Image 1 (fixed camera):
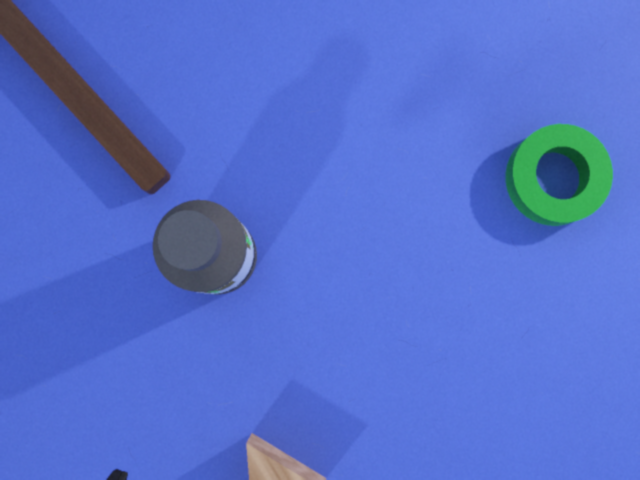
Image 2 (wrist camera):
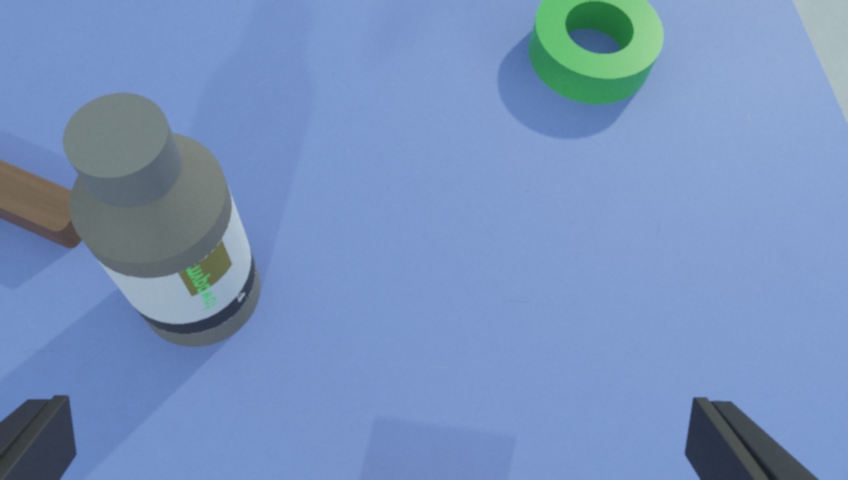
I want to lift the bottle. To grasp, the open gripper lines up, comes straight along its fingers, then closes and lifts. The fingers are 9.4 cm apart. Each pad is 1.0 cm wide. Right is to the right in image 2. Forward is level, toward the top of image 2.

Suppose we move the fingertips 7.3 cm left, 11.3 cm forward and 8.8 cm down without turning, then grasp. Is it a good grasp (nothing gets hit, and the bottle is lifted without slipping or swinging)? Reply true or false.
true

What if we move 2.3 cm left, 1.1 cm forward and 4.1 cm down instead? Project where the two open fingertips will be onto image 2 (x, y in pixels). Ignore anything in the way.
[44, 417] and [503, 418]

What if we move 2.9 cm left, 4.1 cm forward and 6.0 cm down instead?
[74, 312] and [460, 315]
